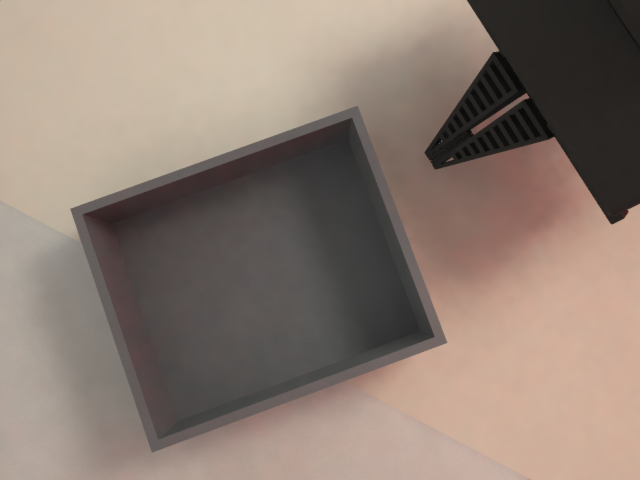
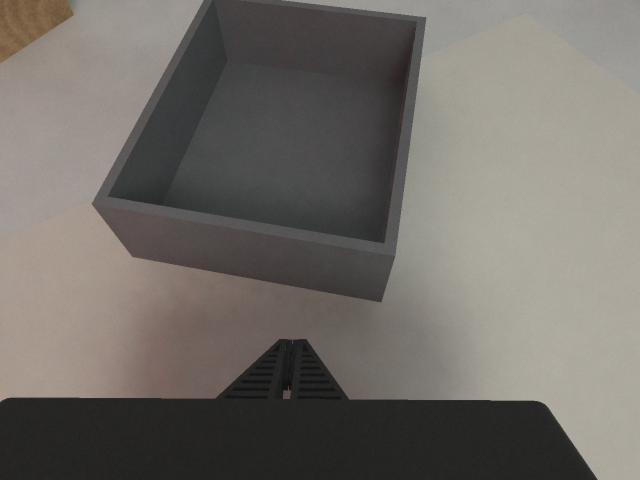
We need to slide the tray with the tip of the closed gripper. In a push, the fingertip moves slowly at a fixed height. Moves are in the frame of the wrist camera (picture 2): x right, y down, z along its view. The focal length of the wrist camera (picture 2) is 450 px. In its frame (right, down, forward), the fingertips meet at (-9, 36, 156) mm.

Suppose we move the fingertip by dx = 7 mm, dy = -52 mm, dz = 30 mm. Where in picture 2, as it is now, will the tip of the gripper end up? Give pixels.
(314, 201)

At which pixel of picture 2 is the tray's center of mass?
(287, 140)

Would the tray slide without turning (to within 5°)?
No

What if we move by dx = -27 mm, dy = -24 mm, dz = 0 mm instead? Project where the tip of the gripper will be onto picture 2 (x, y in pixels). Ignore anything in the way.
(214, 273)
